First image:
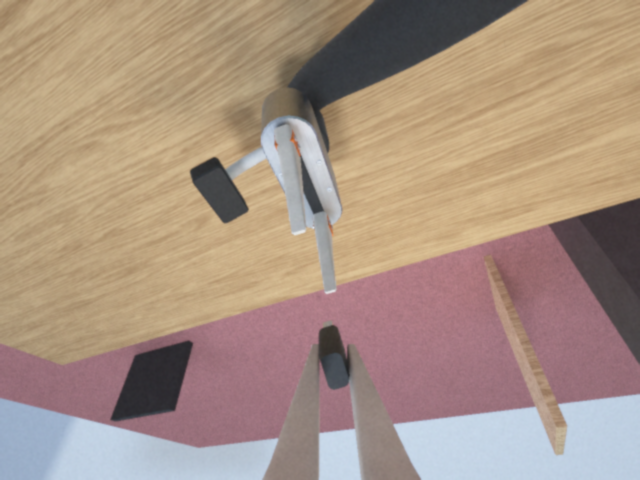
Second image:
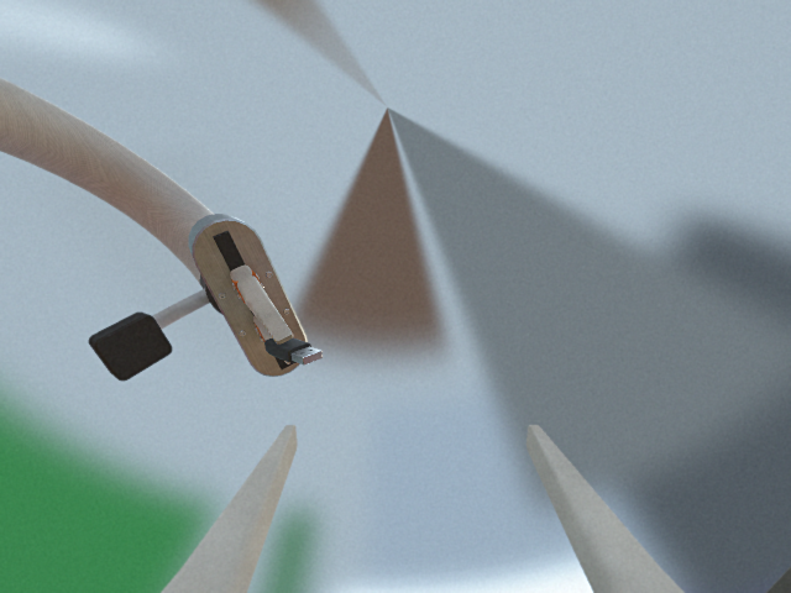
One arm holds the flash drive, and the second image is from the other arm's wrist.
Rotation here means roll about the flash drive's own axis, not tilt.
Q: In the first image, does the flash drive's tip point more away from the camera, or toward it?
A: Away
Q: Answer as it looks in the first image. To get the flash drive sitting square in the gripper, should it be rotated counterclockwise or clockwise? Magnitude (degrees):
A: Clockwise, 17 degrees
